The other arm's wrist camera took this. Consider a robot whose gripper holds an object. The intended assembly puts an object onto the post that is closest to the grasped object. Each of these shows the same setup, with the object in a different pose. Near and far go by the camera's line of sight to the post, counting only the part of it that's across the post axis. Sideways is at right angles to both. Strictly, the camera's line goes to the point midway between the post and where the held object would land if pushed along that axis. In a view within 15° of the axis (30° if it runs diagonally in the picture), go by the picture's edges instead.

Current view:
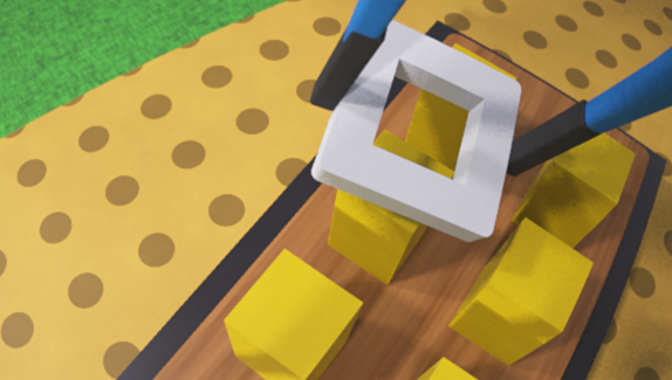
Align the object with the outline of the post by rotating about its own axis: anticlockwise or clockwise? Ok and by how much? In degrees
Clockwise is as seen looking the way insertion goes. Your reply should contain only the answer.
Clockwise, 19°
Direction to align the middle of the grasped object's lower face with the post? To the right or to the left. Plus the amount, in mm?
Left, 1.0 mm
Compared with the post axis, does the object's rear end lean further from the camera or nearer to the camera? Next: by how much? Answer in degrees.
Nearer, 11°
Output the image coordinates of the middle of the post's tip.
(398, 178)
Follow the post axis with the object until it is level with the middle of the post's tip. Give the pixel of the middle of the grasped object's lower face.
(405, 169)
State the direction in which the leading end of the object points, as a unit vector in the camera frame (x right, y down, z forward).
[-0.20, 0.22, 0.95]

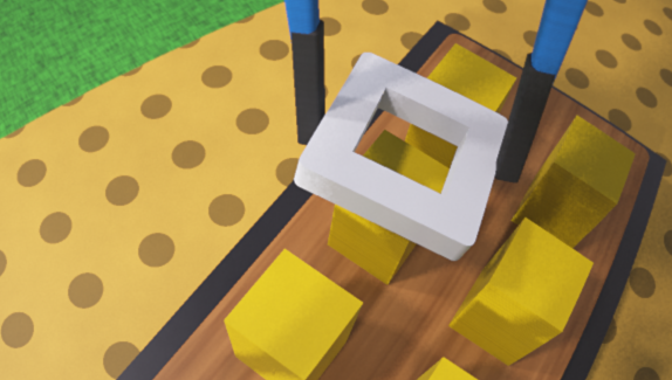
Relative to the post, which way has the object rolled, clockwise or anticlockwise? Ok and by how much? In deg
Anticlockwise, 11°
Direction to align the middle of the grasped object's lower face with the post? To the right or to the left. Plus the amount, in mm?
Right, 0.2 mm
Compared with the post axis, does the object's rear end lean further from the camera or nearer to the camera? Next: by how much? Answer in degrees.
Further, 4°
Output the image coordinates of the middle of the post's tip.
(398, 178)
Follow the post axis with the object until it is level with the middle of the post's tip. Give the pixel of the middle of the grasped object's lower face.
(397, 177)
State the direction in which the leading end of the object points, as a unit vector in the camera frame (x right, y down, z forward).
[-0.14, 0.51, 0.85]

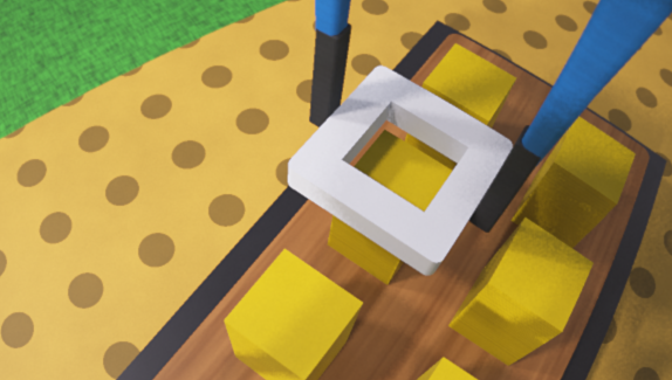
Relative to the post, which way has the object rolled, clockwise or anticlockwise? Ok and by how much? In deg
0°
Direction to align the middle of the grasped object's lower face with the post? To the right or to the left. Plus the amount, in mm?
0.0 mm
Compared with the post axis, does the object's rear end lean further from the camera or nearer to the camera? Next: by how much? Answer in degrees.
0°
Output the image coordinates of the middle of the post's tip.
(398, 178)
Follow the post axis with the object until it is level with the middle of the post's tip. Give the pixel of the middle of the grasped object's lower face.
(398, 178)
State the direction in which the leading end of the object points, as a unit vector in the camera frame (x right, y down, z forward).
[-0.02, 0.49, 0.87]

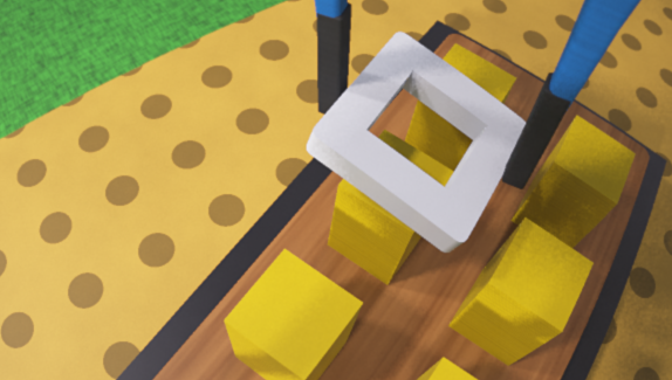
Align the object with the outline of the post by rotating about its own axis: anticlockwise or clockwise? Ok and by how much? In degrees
Clockwise, 2°
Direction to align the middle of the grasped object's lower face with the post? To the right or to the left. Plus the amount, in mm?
Left, 1.9 mm
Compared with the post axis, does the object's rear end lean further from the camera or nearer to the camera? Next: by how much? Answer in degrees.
Nearer, 3°
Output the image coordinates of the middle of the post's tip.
(398, 178)
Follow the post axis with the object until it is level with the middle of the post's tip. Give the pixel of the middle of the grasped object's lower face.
(410, 164)
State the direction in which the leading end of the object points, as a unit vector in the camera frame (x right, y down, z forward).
[-0.18, 0.38, 0.91]

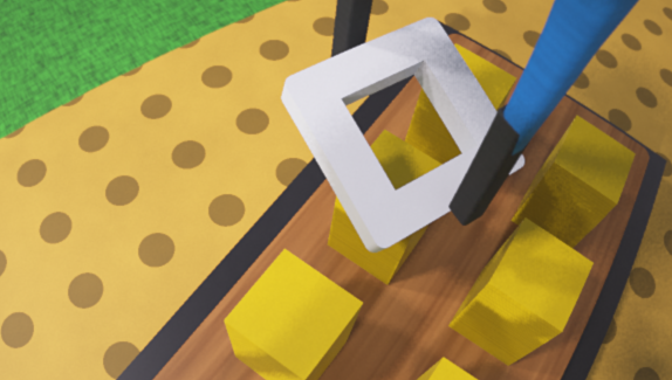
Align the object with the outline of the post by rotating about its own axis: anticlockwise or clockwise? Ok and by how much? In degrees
Anticlockwise, 23°
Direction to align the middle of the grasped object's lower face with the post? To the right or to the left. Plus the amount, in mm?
Right, 3.3 mm
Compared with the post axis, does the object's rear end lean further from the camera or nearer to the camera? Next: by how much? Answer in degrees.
Nearer, 14°
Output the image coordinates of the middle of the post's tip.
(398, 178)
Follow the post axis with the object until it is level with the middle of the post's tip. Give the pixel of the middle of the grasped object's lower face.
(387, 174)
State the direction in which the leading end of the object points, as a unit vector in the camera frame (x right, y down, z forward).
[-0.12, 0.22, 0.97]

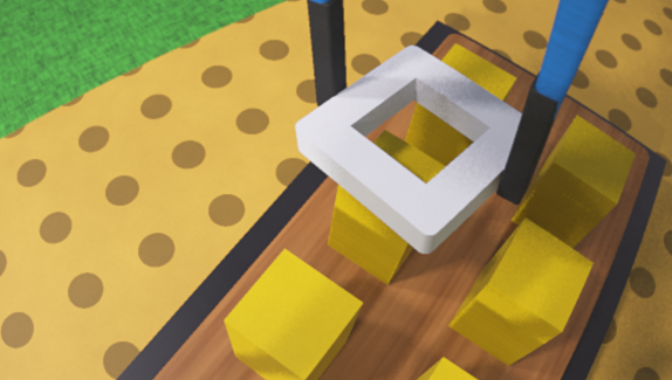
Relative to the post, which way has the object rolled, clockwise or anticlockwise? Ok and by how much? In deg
Clockwise, 12°
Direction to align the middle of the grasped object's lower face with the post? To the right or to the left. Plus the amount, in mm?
Left, 2.4 mm
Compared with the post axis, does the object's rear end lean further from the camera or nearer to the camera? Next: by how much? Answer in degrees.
Further, 2°
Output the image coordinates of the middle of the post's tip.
(398, 178)
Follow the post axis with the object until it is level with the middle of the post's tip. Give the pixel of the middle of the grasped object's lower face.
(407, 178)
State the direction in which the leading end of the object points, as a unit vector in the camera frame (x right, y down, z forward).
[0.09, 0.56, 0.82]

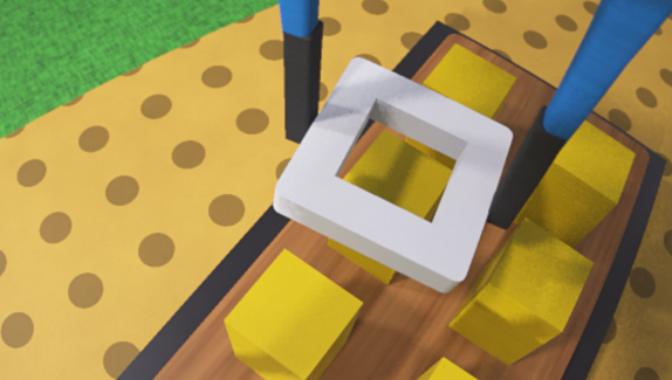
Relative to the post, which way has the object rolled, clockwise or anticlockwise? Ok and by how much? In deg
Anticlockwise, 10°
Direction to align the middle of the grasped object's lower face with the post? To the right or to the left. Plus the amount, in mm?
Right, 0.8 mm
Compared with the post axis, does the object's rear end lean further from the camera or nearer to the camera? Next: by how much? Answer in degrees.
Nearer, 1°
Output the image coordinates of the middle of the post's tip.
(398, 178)
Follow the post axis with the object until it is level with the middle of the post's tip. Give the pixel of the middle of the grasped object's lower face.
(384, 209)
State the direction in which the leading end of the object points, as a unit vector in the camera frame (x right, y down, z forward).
[-0.09, 0.44, 0.89]
